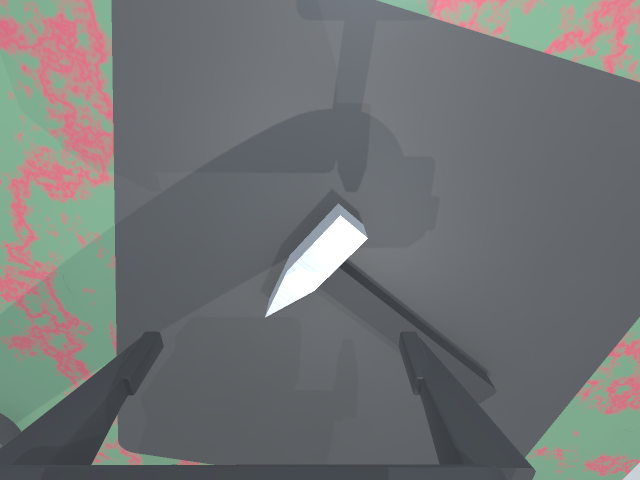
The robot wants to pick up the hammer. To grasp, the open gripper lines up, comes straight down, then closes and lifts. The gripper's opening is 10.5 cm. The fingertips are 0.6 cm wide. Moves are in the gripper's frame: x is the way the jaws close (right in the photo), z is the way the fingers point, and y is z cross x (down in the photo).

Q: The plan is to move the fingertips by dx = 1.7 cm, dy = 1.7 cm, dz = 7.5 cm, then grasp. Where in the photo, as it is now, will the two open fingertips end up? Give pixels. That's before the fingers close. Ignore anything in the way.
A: (241, 281) and (396, 281)

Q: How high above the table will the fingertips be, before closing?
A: 2.5 cm

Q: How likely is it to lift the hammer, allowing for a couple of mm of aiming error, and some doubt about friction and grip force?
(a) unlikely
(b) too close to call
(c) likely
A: b
